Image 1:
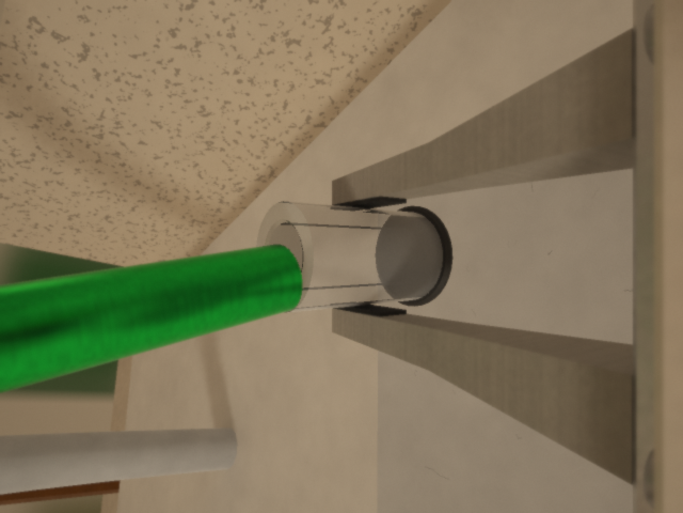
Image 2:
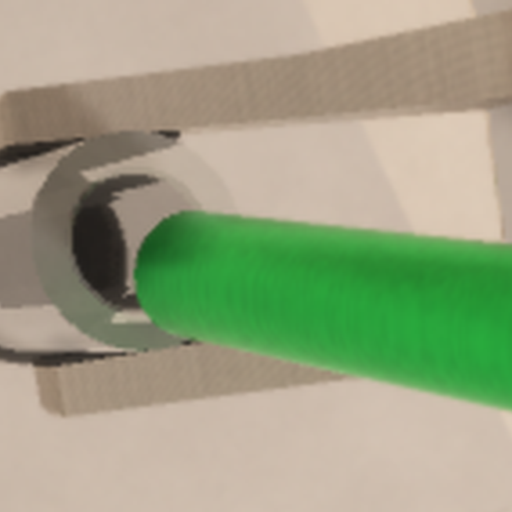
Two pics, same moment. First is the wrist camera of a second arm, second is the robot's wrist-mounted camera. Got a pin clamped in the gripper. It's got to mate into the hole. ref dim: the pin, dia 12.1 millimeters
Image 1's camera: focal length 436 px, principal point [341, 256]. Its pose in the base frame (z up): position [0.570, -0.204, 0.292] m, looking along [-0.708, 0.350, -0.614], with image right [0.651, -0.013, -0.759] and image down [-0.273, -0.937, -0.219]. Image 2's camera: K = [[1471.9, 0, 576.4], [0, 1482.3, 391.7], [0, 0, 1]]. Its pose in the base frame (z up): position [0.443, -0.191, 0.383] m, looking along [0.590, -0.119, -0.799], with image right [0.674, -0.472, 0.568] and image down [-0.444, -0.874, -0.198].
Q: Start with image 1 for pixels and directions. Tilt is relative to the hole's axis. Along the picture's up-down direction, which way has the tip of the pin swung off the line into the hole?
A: Upward
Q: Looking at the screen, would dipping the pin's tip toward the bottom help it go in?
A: Yes
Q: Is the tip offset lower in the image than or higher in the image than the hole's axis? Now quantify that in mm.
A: lower, 4 mm
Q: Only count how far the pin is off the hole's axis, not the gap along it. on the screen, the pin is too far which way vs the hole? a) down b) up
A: a
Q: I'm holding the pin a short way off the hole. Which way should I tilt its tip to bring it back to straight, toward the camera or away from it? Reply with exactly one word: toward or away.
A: toward
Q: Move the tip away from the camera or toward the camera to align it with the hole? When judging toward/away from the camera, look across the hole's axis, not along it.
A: away
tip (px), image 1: [280, 277]
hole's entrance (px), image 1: [281, 256]
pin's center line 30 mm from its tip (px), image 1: [95, 317]
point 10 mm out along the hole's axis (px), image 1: [231, 257]
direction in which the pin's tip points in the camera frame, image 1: [0.71, -0.14, 0.69]
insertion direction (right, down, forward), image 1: [0.78, 0.00, 0.62]
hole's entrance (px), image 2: [141, 241]
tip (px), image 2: [192, 274]
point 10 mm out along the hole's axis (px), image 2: [183, 235]
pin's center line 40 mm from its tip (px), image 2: [456, 318]
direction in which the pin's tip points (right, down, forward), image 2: [-0.69, -0.14, 0.71]
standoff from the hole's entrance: 2 mm
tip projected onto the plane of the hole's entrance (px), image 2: [183, 275]
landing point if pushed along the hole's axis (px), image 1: [291, 277]
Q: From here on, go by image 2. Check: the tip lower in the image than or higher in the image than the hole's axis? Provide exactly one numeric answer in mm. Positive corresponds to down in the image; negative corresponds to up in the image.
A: +4
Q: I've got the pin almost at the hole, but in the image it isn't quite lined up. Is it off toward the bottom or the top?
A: bottom
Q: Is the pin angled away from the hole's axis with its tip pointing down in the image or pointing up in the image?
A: up
